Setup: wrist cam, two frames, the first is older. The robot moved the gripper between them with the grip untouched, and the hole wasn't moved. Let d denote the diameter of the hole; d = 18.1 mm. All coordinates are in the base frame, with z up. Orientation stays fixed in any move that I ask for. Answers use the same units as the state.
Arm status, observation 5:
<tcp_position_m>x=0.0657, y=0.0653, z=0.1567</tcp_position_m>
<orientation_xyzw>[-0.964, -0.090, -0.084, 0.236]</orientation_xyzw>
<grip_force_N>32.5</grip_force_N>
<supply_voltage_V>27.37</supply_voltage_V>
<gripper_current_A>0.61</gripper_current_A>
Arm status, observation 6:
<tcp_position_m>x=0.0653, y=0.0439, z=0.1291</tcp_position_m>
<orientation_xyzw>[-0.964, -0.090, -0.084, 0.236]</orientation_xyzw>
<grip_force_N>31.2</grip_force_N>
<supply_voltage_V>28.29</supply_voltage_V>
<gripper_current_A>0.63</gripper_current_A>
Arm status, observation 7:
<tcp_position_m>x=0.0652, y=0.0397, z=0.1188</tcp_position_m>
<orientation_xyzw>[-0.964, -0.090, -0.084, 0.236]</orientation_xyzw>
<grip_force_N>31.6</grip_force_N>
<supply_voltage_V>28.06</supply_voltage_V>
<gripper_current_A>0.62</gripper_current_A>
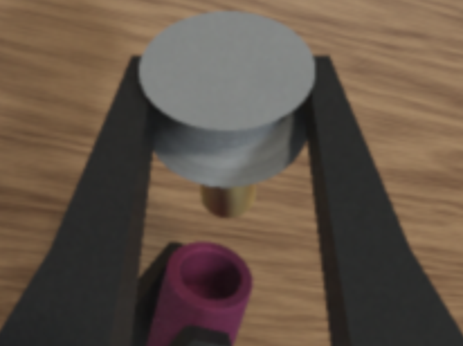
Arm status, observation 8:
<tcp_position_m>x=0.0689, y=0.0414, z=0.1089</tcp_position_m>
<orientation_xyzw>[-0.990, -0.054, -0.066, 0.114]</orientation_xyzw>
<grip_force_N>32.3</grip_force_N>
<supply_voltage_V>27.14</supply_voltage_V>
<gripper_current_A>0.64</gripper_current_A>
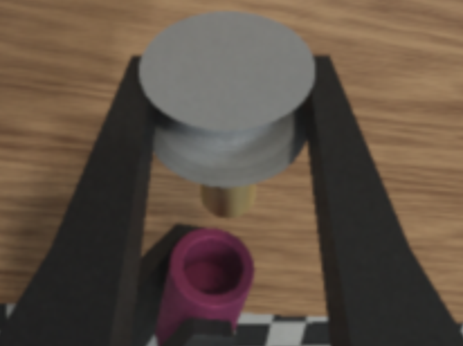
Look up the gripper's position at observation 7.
x=0.0652, y=0.0397, z=0.1188

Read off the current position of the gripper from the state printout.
x=0.0689, y=0.0414, z=0.1089

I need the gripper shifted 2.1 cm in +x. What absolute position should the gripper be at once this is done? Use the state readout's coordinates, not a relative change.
x=0.0899, y=0.0414, z=0.1089
